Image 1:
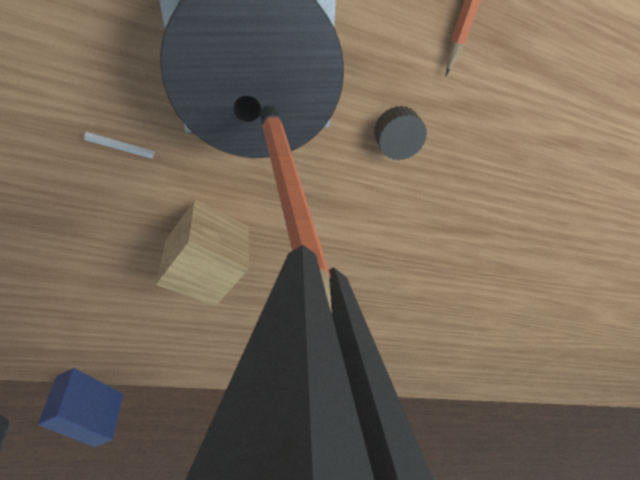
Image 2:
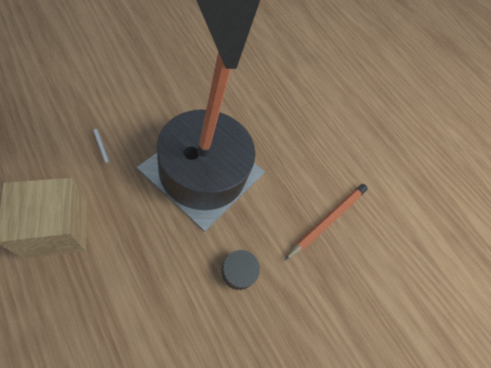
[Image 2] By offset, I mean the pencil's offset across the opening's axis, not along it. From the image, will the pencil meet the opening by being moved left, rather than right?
Yes
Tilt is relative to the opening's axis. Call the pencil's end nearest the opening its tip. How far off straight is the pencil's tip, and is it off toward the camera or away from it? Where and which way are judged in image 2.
3.5°, away from the camera
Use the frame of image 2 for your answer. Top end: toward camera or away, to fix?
away
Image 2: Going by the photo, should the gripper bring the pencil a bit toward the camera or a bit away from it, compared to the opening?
A bit away from the camera, 4 mm.
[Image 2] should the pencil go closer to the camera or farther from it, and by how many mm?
farther from the camera, 4 mm
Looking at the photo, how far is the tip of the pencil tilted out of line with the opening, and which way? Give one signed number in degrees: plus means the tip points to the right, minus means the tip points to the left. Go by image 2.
-2.0°
